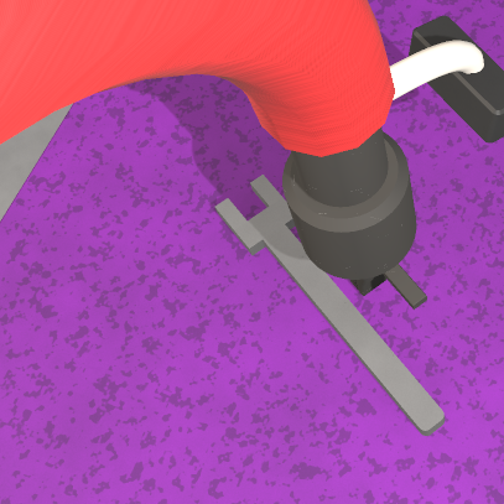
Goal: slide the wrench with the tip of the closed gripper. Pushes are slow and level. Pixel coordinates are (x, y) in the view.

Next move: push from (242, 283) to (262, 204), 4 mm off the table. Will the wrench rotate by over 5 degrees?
Yes
